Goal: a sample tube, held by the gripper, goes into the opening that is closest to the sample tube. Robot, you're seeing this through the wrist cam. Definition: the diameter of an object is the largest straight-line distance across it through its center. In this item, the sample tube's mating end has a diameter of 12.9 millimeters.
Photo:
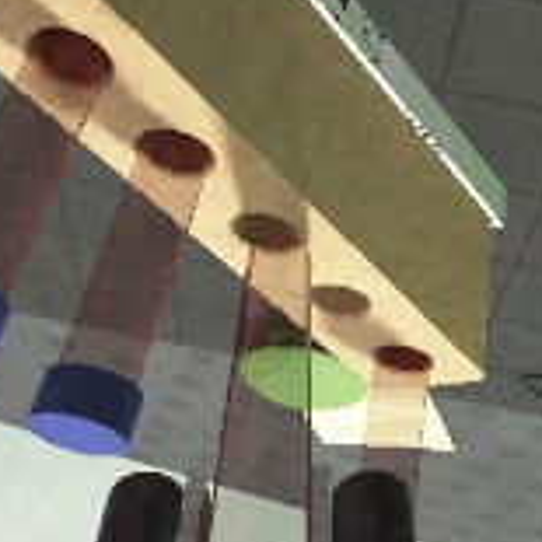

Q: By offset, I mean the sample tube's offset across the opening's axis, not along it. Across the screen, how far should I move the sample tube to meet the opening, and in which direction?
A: 4.4 mm to the left
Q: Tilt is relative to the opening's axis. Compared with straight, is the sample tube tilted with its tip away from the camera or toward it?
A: It's tilted with its tip away from the camera.
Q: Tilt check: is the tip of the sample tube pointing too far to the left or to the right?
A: left
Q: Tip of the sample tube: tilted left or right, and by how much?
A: Left by 3.5°
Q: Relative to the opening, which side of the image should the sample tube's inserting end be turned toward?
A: Right
